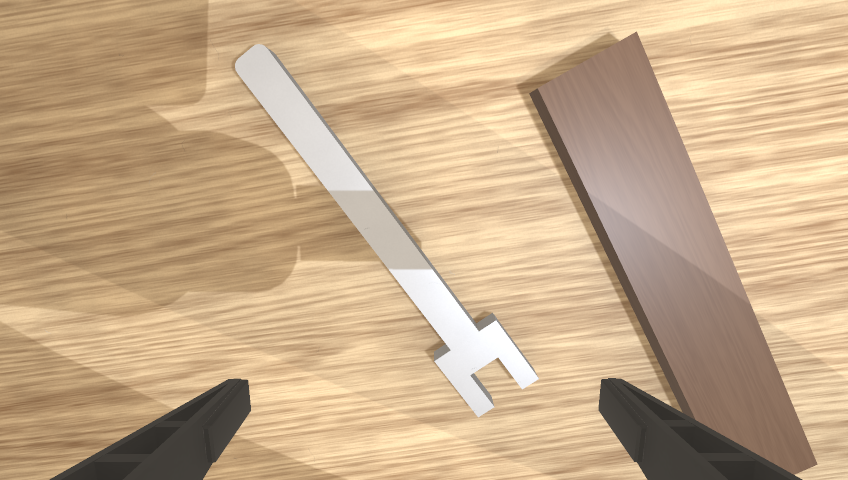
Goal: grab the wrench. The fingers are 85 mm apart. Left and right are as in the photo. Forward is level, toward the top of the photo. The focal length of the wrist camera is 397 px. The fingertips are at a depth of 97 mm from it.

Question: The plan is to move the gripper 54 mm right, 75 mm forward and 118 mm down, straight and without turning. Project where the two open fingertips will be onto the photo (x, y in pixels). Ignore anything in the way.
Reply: (447, 121) and (618, 120)

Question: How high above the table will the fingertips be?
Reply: -20 mm

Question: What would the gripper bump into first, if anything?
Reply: The bar

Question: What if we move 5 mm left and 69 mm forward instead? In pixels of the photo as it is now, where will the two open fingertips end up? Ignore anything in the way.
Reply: (197, 97) and (603, 96)
